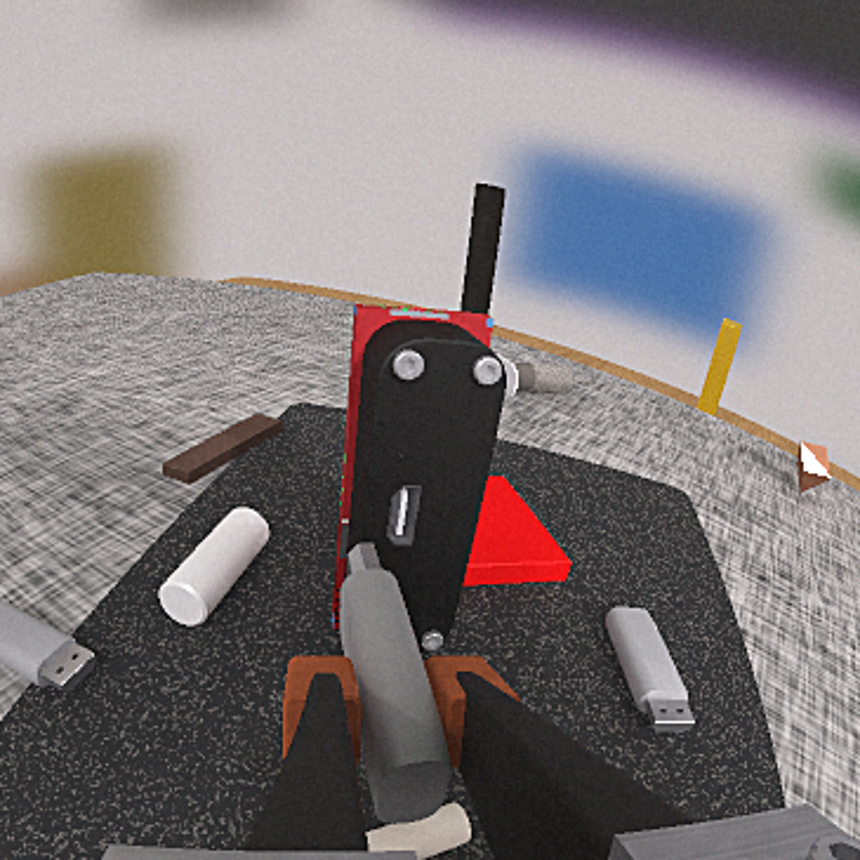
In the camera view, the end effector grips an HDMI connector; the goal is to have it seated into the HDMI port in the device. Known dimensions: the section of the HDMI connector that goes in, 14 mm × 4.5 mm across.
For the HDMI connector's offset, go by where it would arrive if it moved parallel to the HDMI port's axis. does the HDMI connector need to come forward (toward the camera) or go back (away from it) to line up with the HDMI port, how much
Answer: back, 8.7 mm
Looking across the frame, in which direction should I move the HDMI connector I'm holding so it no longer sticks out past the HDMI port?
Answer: To the right.
